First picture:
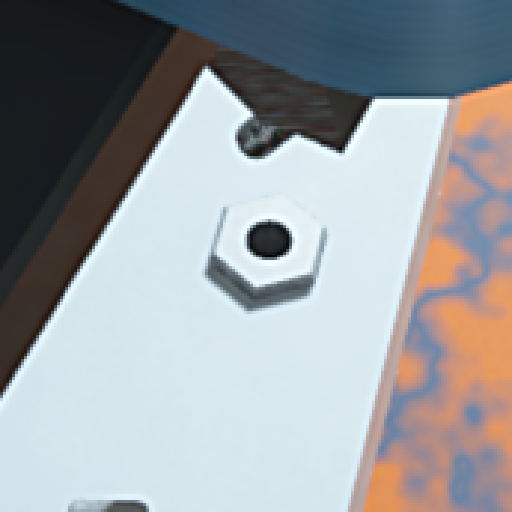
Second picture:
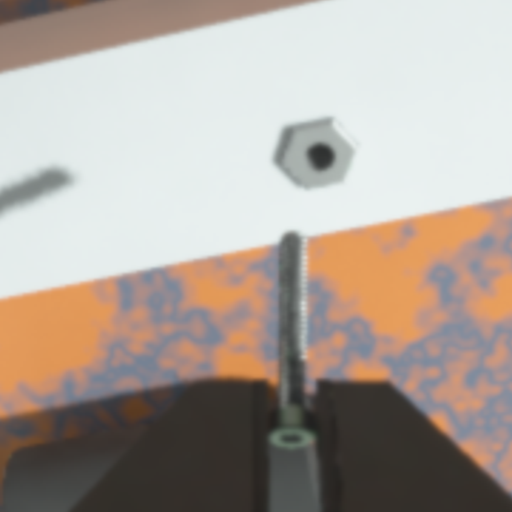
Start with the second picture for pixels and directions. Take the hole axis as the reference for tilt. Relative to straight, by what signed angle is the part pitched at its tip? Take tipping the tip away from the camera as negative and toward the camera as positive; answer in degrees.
+26°

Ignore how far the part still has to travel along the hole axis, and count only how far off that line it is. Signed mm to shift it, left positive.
-3.7 mm

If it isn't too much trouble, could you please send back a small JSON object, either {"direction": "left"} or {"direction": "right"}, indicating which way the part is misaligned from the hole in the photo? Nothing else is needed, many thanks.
{"direction": "left"}

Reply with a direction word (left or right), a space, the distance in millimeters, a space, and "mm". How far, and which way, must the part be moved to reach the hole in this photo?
right 3.7 mm

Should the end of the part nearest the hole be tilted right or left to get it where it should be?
left

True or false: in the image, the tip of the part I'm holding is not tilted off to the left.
True
